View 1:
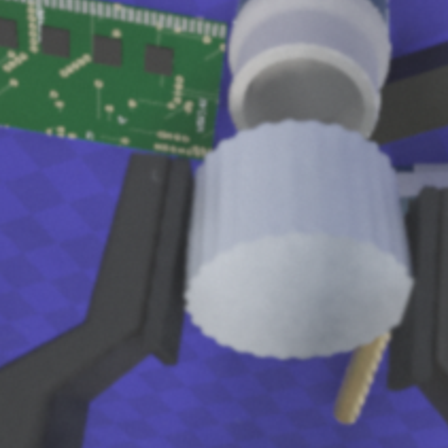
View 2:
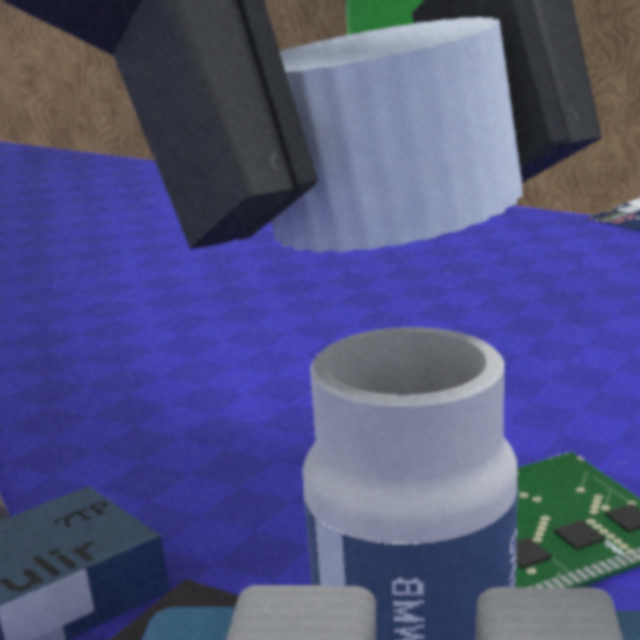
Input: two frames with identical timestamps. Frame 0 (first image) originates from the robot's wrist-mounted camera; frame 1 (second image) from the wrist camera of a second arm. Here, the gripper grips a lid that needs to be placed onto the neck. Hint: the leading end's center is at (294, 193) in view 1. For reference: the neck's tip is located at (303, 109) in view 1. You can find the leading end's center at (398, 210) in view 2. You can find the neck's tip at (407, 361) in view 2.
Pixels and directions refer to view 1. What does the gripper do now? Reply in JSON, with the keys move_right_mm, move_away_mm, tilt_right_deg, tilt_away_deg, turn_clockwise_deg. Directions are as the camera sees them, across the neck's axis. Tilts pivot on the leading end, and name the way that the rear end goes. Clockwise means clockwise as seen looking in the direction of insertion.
{"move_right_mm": 0.0, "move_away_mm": -1.1, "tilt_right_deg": -7, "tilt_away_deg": -6, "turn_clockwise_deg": 0}
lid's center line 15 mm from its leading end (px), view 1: (298, 276)
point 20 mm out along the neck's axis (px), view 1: (294, 190)
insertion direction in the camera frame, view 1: [0.07, -0.66, 0.75]
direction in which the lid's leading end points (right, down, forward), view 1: [-0.04, -0.75, 0.66]
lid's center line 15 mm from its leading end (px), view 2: (373, 82)
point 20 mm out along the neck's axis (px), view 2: (403, 207)
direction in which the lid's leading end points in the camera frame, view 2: [0.16, 0.87, 0.46]
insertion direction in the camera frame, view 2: [0.00, 0.87, 0.49]
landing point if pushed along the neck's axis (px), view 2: (402, 358)
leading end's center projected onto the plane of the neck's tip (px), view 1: (302, 115)
